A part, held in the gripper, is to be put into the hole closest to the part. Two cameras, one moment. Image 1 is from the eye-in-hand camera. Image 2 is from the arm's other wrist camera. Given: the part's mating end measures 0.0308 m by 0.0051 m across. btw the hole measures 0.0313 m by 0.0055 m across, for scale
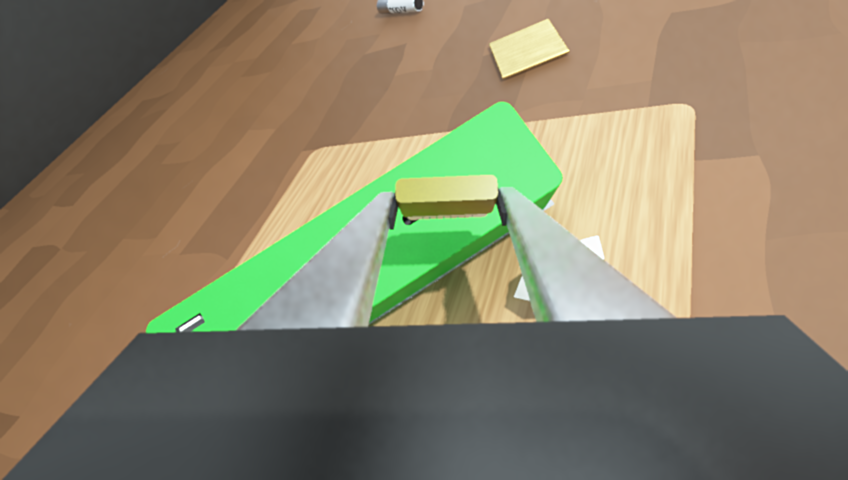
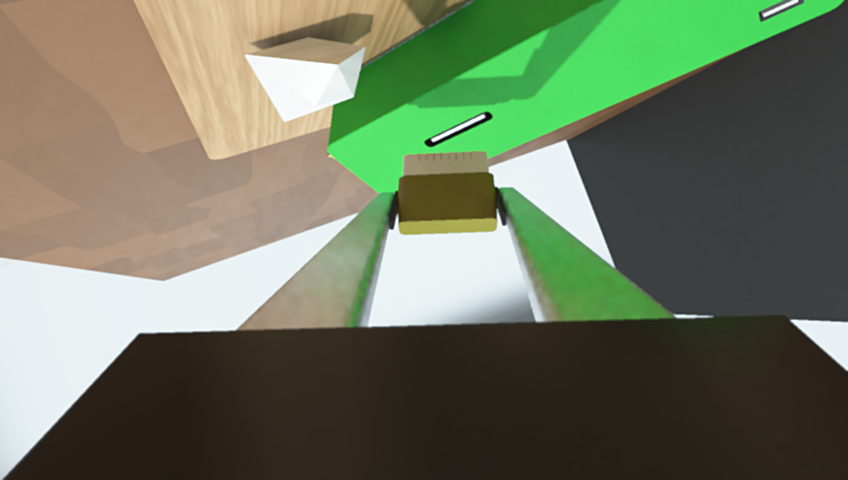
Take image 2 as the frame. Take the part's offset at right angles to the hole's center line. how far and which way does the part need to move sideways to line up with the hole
5.2 mm right
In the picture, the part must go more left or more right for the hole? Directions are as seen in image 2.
More right
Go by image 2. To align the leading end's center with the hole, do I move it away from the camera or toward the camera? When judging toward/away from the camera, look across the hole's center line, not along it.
away
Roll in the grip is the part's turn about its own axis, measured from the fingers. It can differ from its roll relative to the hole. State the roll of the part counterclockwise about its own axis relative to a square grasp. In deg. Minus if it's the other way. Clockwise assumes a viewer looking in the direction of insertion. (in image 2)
0
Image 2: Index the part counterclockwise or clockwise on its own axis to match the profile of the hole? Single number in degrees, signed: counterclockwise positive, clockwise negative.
31
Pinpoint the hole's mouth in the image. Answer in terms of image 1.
(434, 202)
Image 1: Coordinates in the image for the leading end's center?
(447, 212)
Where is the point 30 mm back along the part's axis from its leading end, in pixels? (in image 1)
(446, 189)
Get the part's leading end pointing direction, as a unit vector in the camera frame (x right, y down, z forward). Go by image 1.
[0.06, 0.22, 0.97]
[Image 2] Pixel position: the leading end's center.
(445, 156)
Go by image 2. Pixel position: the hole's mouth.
(457, 130)
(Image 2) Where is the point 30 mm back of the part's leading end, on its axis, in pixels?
(447, 224)
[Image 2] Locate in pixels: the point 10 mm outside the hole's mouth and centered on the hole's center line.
(458, 148)
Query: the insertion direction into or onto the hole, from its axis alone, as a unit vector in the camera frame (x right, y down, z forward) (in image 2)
[0.00, -0.83, 0.55]
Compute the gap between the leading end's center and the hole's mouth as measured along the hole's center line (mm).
22.8 mm
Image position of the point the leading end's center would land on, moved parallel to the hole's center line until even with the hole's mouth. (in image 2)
(443, 112)
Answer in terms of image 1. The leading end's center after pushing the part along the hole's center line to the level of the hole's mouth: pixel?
(447, 225)
